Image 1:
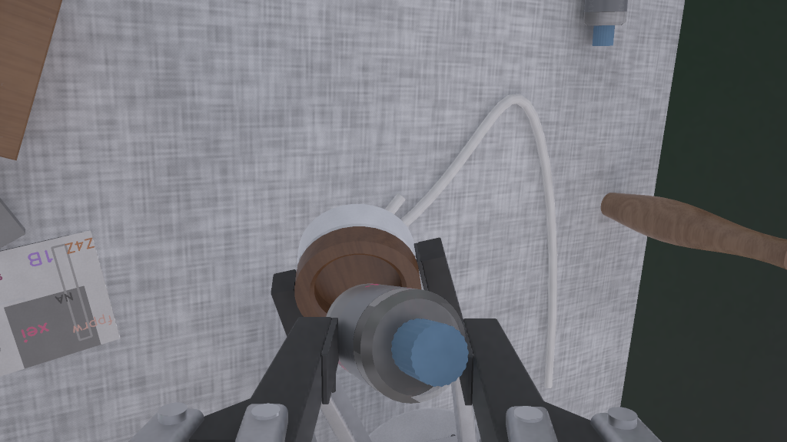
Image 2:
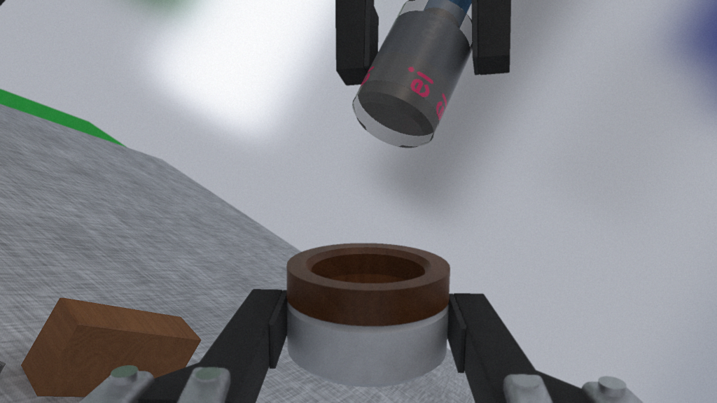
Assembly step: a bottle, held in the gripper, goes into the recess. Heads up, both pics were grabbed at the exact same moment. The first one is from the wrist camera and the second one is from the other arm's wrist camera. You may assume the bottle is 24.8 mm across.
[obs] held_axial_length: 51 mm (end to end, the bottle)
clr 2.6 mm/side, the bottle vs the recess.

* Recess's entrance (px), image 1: (358, 293)
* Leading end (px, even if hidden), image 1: (366, 328)
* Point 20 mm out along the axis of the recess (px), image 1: (360, 334)
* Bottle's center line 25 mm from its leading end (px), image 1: (396, 339)
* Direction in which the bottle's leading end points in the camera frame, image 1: [-0.33, 0.06, 0.94]
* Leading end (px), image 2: (389, 126)
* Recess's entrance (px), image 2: (368, 263)
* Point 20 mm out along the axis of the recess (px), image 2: (369, 188)
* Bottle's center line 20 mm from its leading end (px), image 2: (416, 71)
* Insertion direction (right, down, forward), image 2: [-0.01, 0.98, 0.18]
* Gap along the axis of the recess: 35 mm
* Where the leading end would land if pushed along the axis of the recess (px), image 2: (386, 248)
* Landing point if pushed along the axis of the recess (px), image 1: (362, 253)
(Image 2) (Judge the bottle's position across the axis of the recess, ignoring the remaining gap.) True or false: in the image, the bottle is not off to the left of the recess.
True
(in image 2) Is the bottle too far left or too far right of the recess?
right
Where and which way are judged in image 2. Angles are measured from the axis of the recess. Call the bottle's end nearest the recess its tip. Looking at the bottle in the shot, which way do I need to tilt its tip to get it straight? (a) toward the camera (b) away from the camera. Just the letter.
b
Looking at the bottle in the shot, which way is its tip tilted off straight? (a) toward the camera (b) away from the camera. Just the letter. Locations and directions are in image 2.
a
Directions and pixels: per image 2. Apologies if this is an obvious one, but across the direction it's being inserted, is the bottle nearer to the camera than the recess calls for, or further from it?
further
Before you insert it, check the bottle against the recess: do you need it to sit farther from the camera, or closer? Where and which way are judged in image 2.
Closer
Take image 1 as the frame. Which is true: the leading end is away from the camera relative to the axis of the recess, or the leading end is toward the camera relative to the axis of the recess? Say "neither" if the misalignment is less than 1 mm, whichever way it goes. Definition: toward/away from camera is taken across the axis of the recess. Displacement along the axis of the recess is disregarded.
Toward
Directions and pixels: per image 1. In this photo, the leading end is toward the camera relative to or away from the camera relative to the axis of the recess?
Toward
